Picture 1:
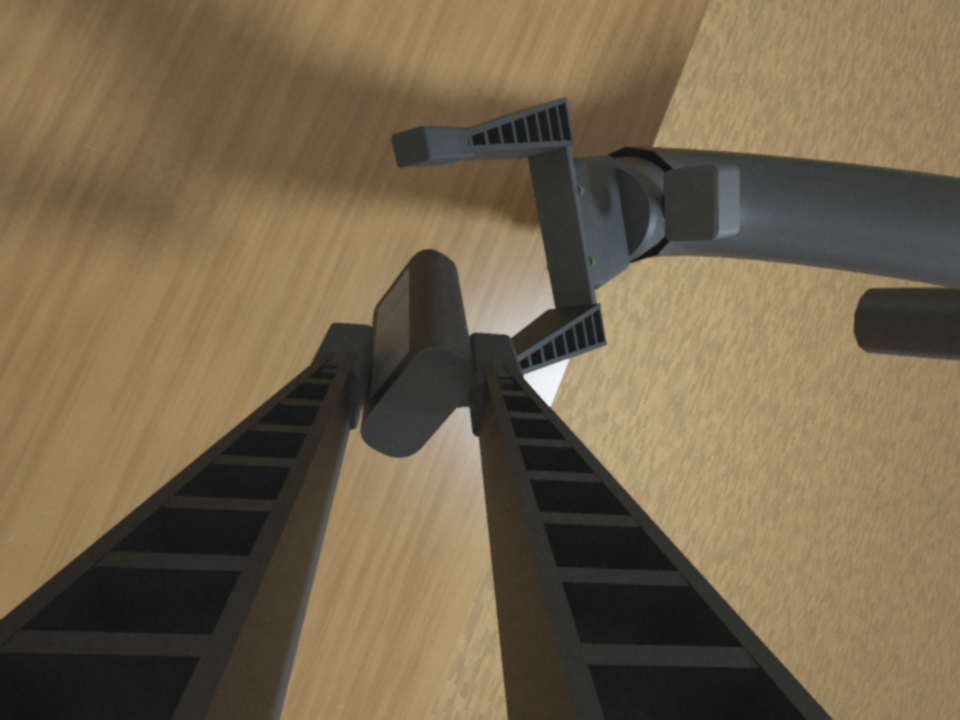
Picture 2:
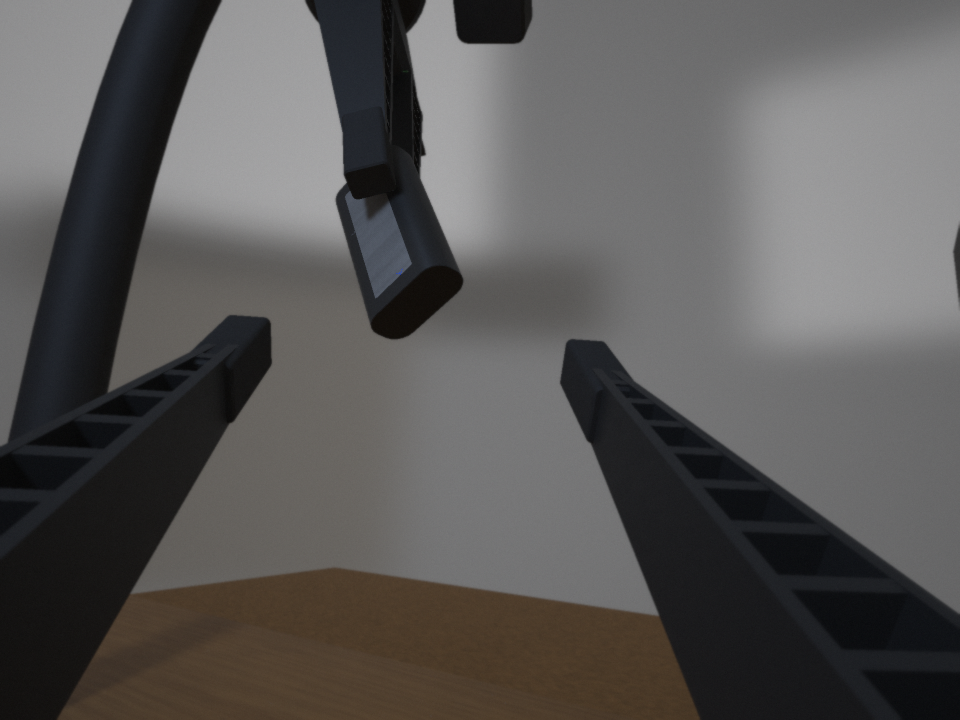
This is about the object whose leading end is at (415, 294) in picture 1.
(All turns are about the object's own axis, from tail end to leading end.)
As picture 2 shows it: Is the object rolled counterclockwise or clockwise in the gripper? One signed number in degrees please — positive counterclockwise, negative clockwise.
32
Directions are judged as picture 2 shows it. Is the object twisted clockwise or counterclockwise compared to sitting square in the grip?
counterclockwise
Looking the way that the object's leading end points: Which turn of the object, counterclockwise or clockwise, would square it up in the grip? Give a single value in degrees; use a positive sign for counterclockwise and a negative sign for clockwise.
32
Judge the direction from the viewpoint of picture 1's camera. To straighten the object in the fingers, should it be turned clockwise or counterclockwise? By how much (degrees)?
32° counterclockwise
